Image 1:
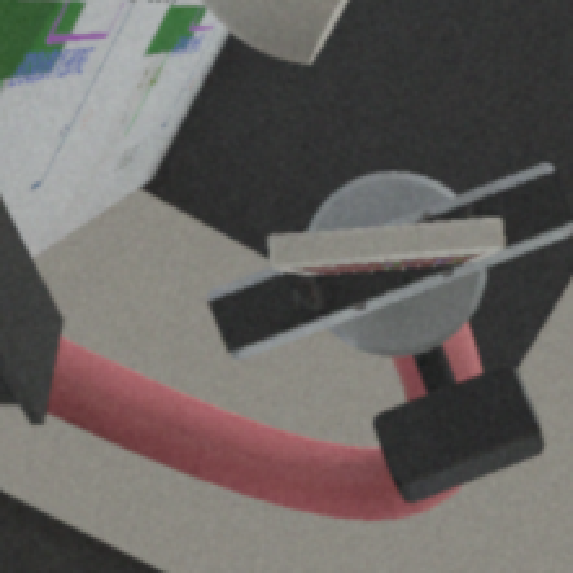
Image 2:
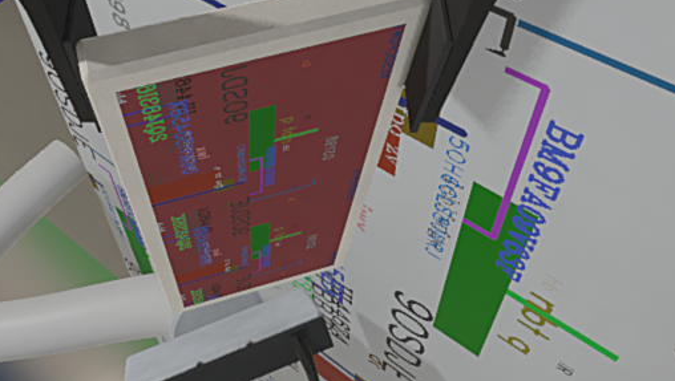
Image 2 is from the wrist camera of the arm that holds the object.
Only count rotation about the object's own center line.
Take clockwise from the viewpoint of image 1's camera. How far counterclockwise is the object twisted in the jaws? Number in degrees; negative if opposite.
-16

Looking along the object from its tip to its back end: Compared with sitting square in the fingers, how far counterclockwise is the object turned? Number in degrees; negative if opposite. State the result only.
-16

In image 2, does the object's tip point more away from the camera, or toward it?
away

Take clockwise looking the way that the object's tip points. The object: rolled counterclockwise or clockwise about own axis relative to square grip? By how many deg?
16 degrees counterclockwise

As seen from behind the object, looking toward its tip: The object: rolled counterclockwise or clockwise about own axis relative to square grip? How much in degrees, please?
16 degrees counterclockwise
